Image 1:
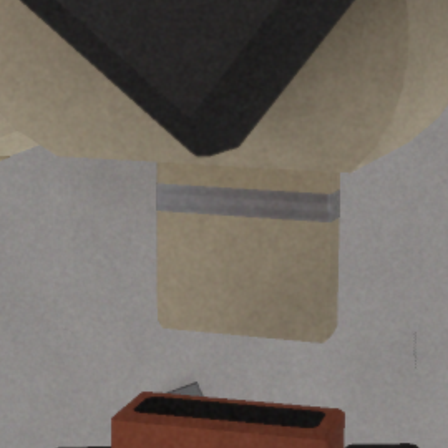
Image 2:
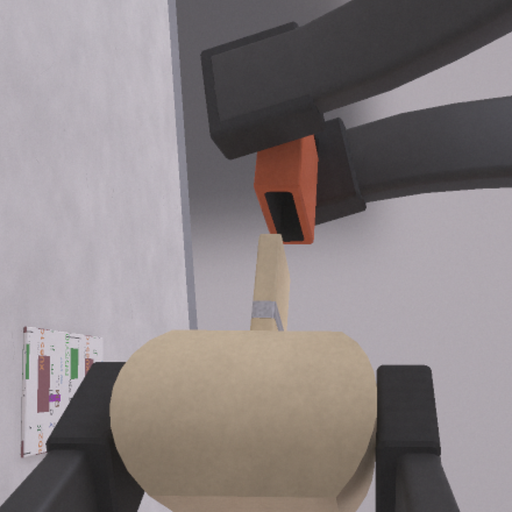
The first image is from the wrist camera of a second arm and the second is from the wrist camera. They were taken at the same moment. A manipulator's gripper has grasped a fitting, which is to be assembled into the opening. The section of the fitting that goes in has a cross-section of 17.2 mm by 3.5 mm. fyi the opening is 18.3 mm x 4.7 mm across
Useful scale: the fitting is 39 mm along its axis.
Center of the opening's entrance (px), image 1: (229, 411)
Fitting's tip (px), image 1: (246, 330)
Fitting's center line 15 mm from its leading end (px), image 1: (247, 175)
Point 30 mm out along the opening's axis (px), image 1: (231, 99)
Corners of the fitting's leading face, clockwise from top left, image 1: (160, 328), (174, 318), (333, 333), (324, 343)
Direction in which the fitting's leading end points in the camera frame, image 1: [-0.02, 0.99, 0.14]
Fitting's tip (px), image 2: (275, 256)
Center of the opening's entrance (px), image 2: (285, 218)
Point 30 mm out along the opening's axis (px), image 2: (272, 391)
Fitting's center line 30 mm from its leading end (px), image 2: (260, 443)
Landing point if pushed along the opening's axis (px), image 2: (279, 214)
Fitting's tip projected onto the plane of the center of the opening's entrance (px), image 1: (246, 409)

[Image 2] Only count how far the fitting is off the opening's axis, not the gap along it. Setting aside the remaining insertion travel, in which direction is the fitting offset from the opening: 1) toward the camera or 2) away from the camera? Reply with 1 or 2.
1

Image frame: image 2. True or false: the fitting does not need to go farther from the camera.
False

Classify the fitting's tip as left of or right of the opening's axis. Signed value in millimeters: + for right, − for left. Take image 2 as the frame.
-1.1

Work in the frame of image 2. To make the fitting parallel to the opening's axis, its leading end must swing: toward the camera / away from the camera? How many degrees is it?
0.0 degrees

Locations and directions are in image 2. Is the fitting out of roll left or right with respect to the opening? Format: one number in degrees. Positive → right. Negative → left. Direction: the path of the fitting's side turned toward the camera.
+2.7

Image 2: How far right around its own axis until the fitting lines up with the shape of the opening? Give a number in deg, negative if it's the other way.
-2.7

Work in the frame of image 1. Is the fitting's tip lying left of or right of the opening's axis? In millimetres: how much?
Right, 1.6 mm

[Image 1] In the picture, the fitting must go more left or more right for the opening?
More left
